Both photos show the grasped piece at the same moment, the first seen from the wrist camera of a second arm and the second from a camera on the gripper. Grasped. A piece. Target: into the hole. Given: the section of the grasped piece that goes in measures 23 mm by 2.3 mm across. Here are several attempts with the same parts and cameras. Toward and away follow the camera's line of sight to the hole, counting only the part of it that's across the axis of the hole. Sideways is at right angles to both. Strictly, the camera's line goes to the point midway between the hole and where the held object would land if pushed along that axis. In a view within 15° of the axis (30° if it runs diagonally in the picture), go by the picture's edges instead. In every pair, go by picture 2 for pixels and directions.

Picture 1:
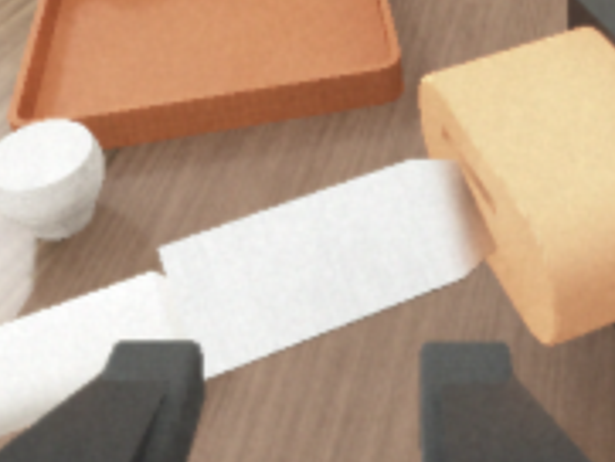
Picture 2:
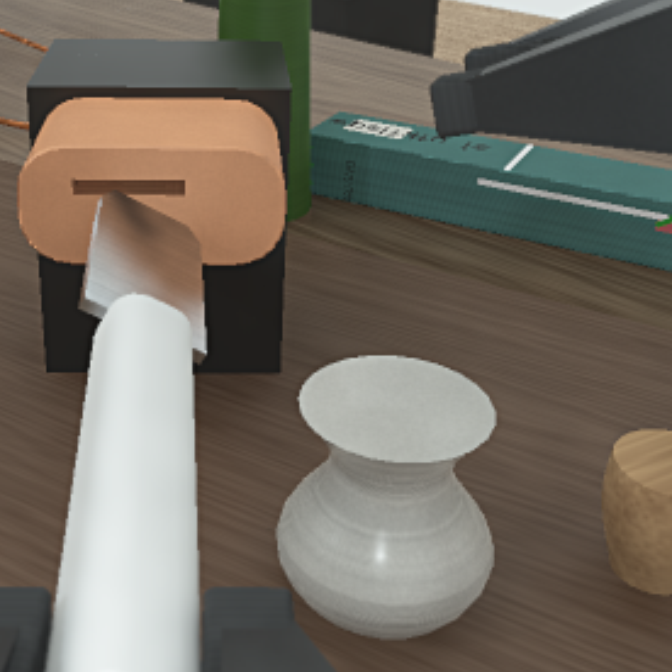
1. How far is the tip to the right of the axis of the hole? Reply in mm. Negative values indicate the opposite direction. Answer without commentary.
5.4
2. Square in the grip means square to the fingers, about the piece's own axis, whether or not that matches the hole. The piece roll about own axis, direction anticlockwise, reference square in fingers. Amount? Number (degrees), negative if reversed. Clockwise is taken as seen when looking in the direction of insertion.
-29
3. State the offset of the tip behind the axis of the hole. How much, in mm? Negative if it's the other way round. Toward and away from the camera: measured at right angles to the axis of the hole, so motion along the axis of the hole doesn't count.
4.1
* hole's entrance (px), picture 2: (128, 187)
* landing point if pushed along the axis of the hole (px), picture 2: (150, 209)
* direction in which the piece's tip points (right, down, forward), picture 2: [-0.05, -0.41, 0.91]
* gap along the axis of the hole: 0.4 mm

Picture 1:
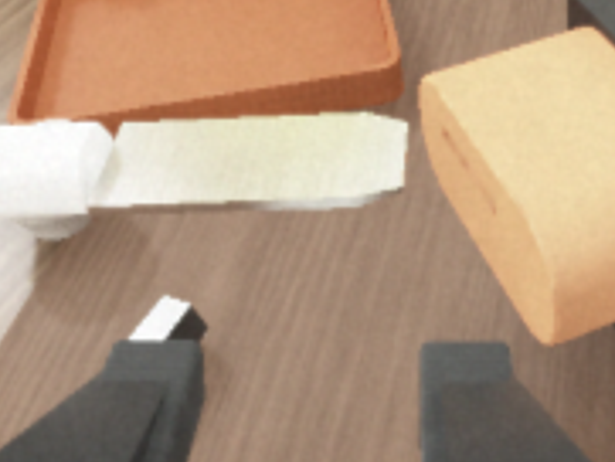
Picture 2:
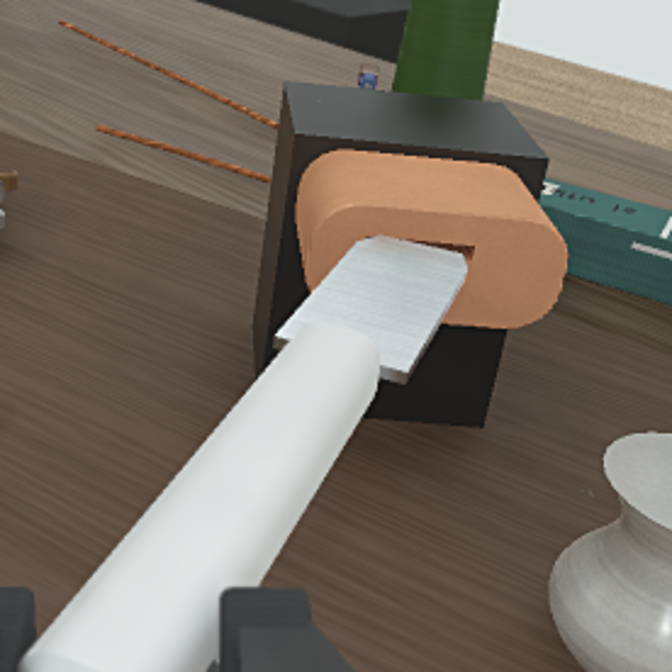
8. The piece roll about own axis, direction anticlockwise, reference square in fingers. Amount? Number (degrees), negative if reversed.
-4
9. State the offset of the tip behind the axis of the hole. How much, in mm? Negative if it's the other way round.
-5.5
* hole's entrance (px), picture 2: (419, 248)
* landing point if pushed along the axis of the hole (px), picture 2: (411, 226)
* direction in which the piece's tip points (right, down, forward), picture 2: [0.40, -0.35, 0.85]
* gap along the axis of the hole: 10.5 mm

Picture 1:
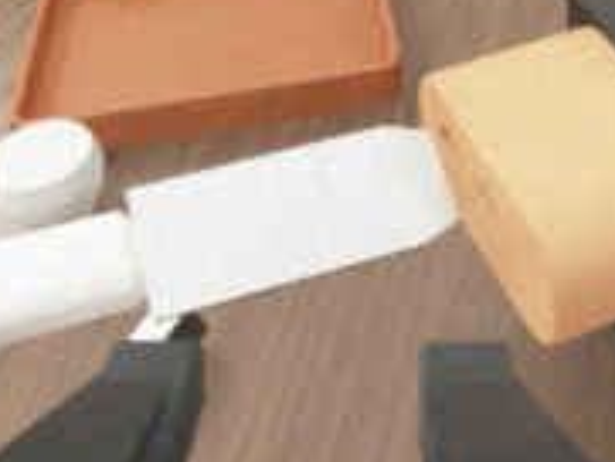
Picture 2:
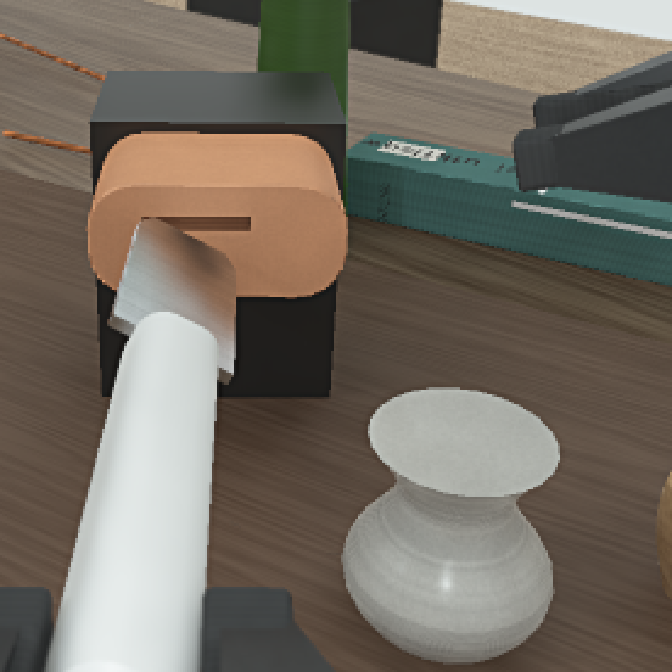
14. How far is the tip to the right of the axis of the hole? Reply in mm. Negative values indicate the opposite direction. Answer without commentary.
-1.5
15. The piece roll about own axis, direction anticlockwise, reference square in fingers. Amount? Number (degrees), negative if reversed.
-28
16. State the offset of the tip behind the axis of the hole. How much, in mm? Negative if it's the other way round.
1.6
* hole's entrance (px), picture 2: (196, 223)
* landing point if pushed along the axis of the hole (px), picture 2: (188, 230)
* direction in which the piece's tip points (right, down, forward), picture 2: [0.01, -0.37, 0.93]
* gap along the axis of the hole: 4.0 mm

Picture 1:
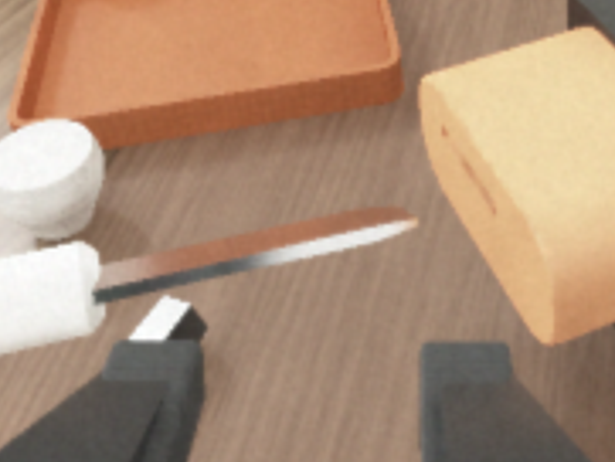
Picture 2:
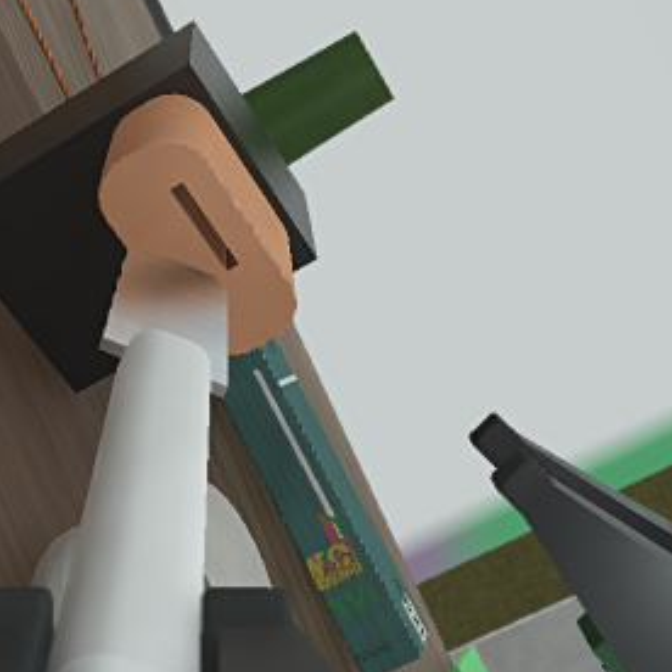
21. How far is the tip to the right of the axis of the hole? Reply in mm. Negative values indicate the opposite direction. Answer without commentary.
-5.6
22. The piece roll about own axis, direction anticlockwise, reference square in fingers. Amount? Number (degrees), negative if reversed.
-23
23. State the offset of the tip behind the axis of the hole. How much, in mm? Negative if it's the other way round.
3.8
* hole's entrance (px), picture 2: (205, 227)
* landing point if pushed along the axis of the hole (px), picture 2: (179, 241)
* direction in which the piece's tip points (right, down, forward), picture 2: [0.00, -0.32, 0.95]
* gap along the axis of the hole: 12.0 mm

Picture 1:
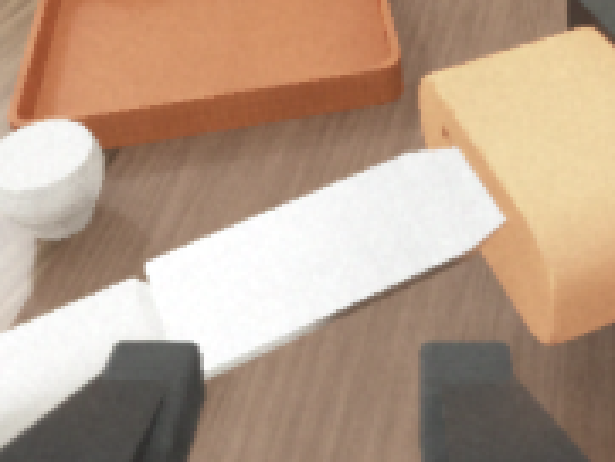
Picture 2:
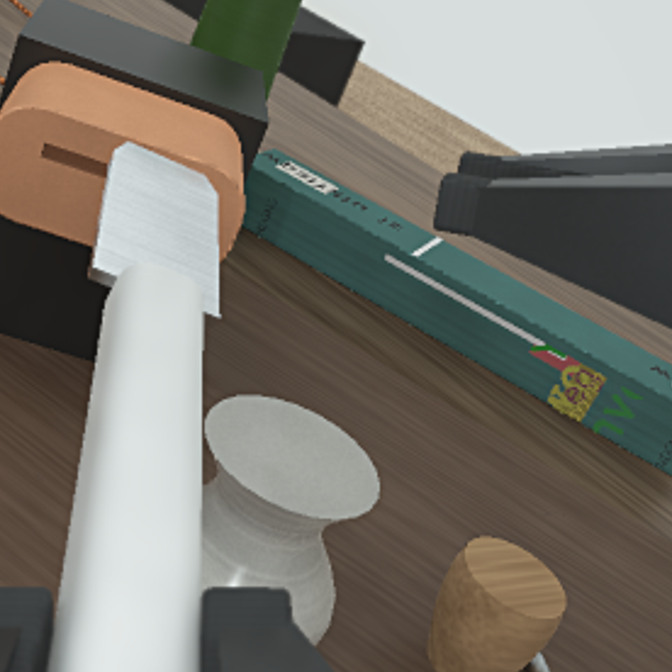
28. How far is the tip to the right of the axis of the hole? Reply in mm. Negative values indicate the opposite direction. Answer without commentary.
13.8
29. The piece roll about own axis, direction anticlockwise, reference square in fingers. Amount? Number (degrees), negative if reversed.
-26
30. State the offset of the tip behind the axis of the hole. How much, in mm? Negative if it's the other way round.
-6.2
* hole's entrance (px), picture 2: (96, 168)
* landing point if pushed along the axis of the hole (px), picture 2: (166, 156)
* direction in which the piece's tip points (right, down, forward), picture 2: [-0.02, -0.50, 0.87]
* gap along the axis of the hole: 2.7 mm
